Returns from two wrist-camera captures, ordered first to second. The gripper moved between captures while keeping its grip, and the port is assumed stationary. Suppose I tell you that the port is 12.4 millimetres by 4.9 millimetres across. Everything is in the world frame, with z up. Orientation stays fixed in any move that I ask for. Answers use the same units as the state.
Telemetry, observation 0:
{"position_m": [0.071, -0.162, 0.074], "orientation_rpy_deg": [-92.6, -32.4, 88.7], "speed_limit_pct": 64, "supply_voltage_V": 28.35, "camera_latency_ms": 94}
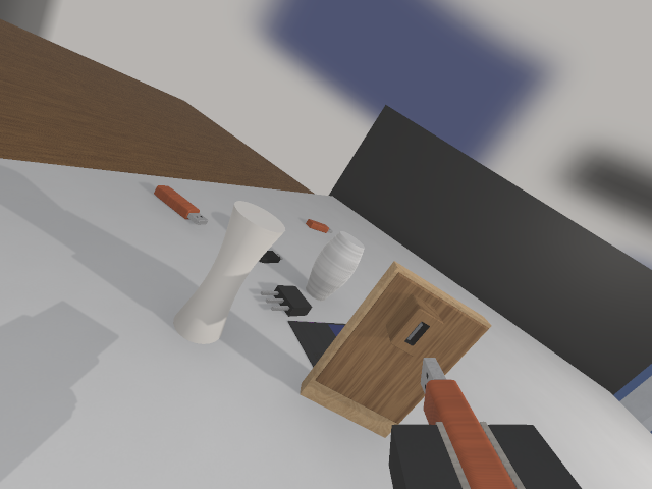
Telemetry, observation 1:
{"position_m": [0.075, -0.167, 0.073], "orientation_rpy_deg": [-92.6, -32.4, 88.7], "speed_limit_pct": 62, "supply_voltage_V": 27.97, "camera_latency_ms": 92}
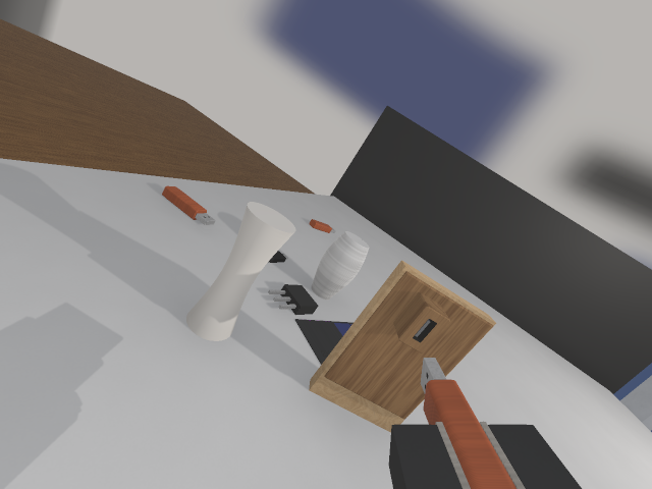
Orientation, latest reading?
[-92.6, -32.4, 88.7]
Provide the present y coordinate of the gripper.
-0.167
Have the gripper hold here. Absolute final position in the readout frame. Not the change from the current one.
[0.075, -0.167, 0.073]
